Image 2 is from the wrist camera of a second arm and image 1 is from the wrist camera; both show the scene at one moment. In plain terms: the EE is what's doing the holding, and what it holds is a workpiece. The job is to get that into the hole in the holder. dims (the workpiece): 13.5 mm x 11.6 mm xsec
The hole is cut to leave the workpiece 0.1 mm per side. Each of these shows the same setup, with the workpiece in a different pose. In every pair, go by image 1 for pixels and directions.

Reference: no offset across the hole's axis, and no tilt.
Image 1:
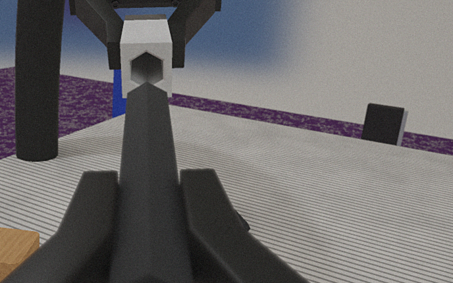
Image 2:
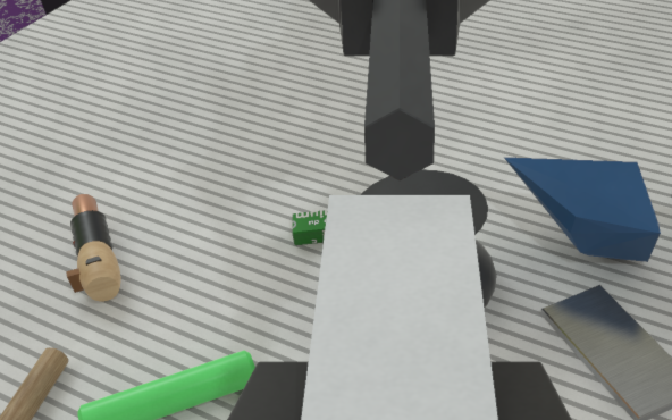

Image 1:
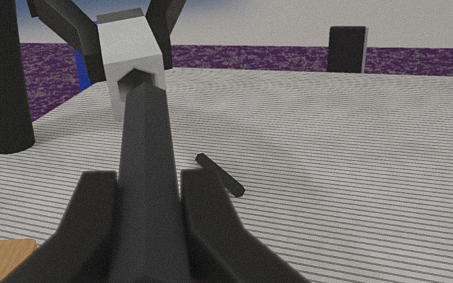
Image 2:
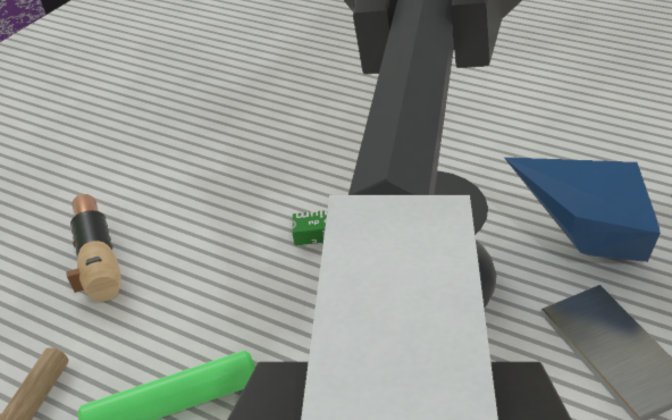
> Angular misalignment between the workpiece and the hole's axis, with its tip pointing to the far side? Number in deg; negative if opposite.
7
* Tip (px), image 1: (147, 103)
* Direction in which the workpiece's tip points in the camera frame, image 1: [0.01, -0.42, 0.91]
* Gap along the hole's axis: 11 mm

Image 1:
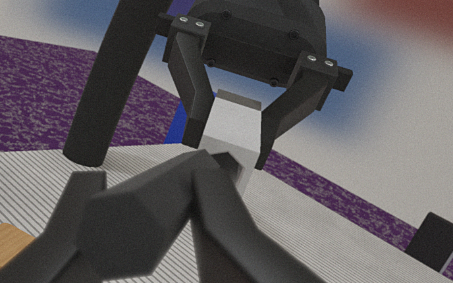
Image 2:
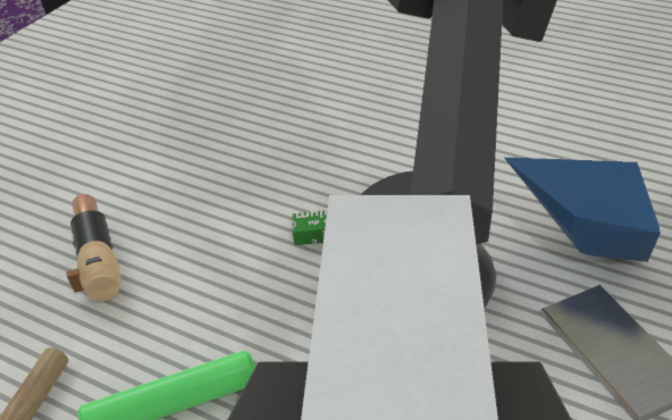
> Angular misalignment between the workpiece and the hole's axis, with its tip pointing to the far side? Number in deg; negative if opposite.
17
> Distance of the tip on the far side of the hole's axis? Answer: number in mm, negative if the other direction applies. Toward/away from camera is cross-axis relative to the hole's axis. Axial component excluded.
-2
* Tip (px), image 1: (197, 169)
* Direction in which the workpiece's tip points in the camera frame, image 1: [0.25, -0.05, 0.97]
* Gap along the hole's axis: 7 mm

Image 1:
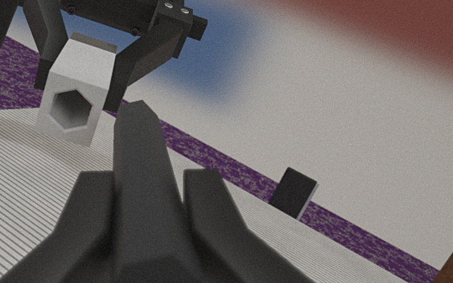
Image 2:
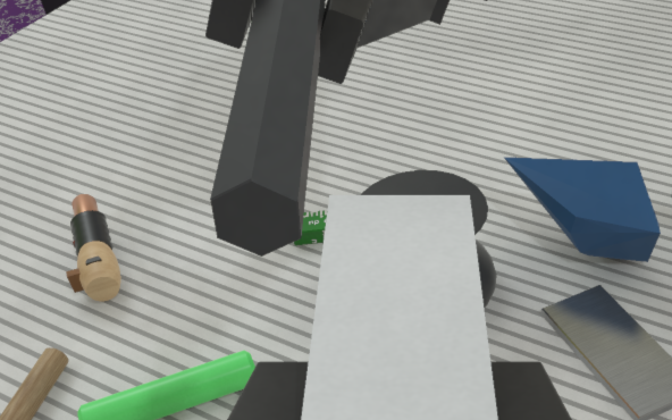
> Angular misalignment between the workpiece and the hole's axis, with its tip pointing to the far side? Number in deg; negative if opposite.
6
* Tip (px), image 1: (135, 120)
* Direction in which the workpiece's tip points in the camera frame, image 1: [-0.04, -0.33, 0.94]
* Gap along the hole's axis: 3 mm

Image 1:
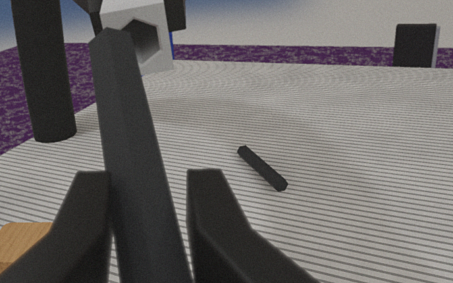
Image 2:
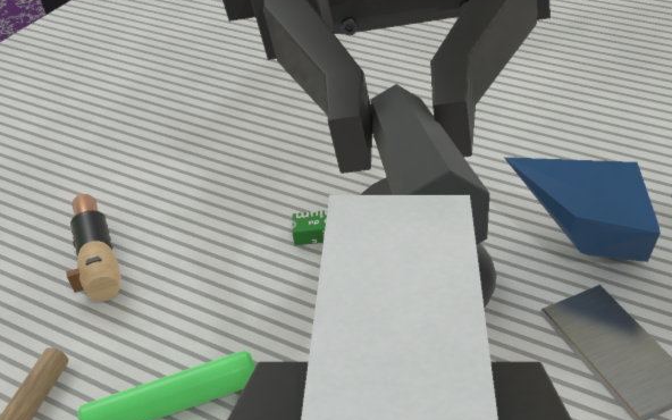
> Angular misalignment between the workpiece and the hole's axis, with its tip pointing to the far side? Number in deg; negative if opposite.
-14
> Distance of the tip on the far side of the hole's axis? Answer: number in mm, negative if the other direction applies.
-1
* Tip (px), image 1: (111, 47)
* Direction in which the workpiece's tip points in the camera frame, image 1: [-0.15, -0.69, 0.71]
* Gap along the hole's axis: 7 mm
